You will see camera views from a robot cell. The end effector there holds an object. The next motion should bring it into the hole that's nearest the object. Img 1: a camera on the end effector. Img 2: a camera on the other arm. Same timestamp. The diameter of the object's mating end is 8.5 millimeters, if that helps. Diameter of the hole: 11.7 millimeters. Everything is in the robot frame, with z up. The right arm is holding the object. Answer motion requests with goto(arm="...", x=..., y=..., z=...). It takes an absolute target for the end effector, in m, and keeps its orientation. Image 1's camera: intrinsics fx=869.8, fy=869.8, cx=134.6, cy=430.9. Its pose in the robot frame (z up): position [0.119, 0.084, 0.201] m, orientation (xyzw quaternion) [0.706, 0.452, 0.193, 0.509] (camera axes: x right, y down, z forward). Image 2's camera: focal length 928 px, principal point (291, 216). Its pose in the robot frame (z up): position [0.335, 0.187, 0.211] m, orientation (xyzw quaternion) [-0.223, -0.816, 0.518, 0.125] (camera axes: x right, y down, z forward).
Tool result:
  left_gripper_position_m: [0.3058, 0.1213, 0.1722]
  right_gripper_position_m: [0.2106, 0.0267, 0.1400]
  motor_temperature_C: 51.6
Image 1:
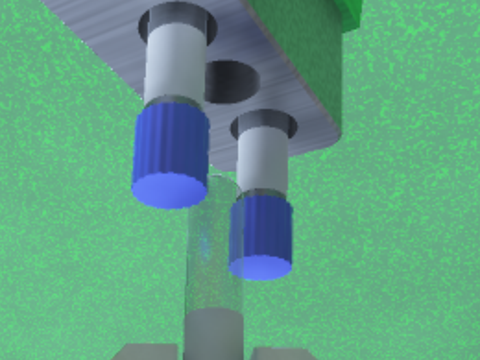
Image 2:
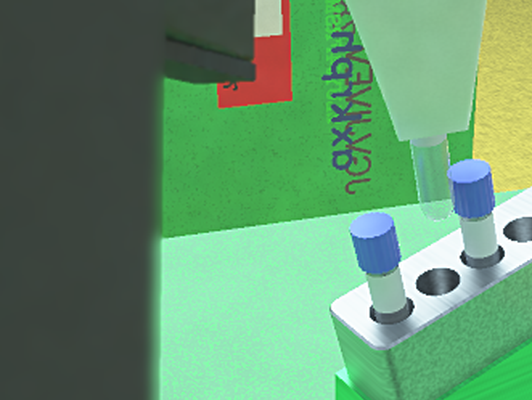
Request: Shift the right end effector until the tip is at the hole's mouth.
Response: goto(arm="right", x=0.2093, y=0.0256, z=0.1210)
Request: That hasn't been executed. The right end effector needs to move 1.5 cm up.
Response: goto(arm="right", x=0.2106, y=0.0267, z=0.1550)
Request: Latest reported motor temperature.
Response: 51.6 C
